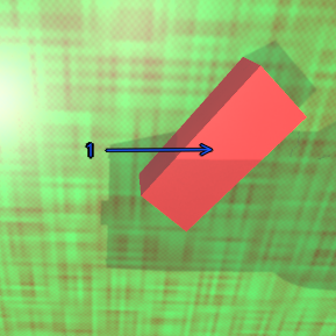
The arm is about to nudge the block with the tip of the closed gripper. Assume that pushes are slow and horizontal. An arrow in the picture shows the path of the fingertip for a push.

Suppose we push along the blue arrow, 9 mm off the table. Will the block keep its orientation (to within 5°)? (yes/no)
no
